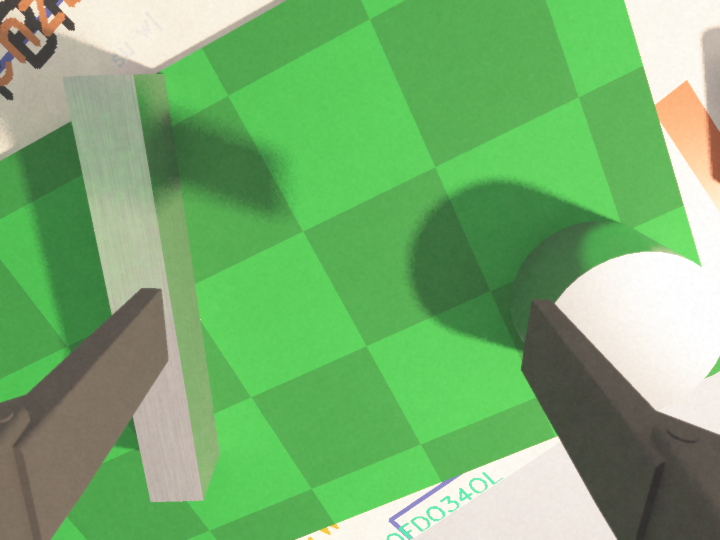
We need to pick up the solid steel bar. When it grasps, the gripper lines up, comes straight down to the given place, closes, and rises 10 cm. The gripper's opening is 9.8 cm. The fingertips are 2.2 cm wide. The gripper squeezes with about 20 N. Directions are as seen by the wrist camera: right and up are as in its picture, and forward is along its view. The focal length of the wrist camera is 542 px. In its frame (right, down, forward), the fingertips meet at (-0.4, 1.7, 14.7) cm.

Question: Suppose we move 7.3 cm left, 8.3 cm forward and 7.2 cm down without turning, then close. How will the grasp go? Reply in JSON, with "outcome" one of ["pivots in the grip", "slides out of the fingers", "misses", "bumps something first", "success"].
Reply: {"outcome": "pivots in the grip"}

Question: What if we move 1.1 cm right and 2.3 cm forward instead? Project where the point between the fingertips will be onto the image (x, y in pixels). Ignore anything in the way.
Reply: (382, 322)

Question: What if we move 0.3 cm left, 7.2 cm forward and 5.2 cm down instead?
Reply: (343, 438)

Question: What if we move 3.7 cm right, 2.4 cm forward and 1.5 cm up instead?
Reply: (466, 274)
